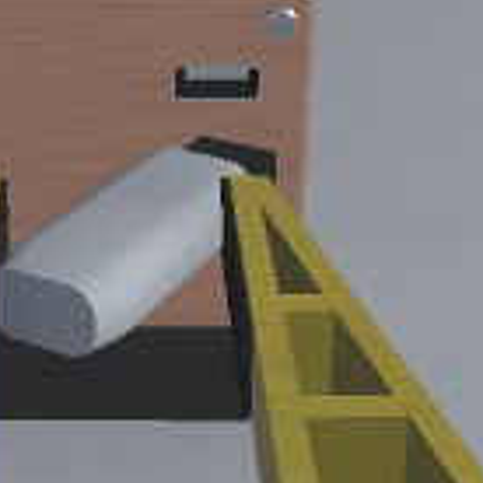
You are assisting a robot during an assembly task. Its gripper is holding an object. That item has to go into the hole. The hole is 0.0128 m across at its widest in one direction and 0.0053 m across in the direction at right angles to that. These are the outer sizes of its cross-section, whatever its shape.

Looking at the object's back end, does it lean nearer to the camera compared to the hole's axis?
yes
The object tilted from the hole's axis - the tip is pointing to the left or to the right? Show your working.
Tip at (238, 157)
50 mm back along its center line: (50, 304)
If it were straight, that would be at (275, 380)
The difference has a component of 212.3 px to the left
At about 8.92 px/mm, that's 212.3 / 8.92 = 23.8 mm
Its back end leans asin(23.8 / 50) = 28° that way, so its tip points to the right
=> right
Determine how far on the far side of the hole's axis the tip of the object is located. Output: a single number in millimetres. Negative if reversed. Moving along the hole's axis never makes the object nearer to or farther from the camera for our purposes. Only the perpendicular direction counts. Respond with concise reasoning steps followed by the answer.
Tip at (238, 157), hole at (216, 82)
Gap along the axis ≈ 18.9 mm
Pushed straight in, it lands at (228, 97)
Its miss has a component of 16.3 px further from the camera
Scale that way ≈ 5.88 px/mm
Offset = 16.3 / 5.88 = 2.8 mm
=> 2.8
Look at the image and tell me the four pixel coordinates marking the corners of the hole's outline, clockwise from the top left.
(175, 66), (259, 67), (257, 98), (174, 98)
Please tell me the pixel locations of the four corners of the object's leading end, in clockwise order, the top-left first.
(201, 134), (278, 151), (276, 181), (200, 163)
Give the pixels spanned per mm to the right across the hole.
6.5
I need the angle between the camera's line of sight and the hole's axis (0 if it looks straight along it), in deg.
26°
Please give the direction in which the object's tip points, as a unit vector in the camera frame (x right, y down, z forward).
[0.49, -0.17, 0.85]
